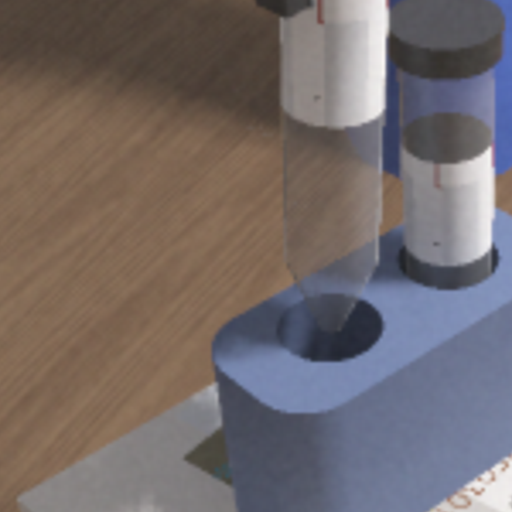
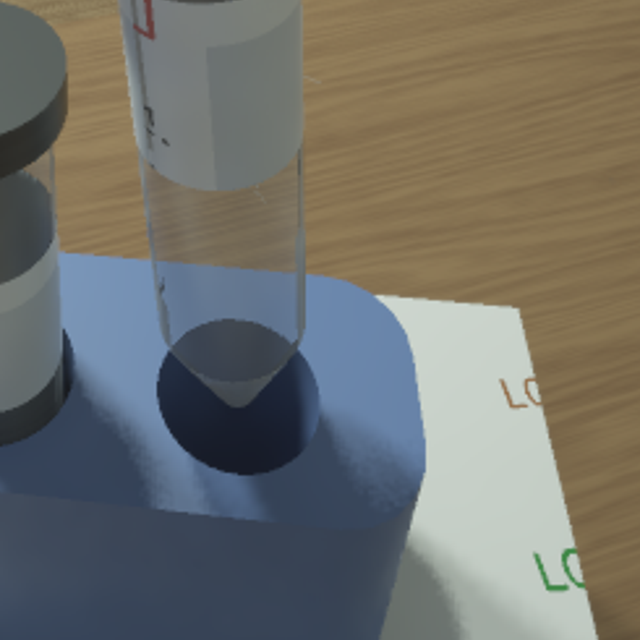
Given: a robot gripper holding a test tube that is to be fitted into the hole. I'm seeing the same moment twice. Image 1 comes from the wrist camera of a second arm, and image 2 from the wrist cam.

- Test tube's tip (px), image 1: (330, 325)
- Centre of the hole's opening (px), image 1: (330, 327)
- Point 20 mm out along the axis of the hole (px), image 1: (323, 253)
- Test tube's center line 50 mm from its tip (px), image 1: (332, 117)
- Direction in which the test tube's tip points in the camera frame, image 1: [-0.06, 0.75, 0.66]
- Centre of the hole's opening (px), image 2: (238, 392)
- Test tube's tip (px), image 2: (237, 390)
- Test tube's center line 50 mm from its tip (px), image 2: (219, 143)
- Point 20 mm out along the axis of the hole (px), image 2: (246, 304)
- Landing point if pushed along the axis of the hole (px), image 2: (236, 392)
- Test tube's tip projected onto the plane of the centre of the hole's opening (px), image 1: (330, 326)

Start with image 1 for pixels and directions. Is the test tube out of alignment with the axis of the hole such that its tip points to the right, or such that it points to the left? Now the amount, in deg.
Left, 4°

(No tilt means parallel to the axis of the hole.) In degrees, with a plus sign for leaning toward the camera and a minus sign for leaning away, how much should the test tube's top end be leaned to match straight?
+4°

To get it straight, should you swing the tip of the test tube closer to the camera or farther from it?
farther

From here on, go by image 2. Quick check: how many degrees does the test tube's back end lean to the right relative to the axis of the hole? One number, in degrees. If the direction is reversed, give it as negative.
-6
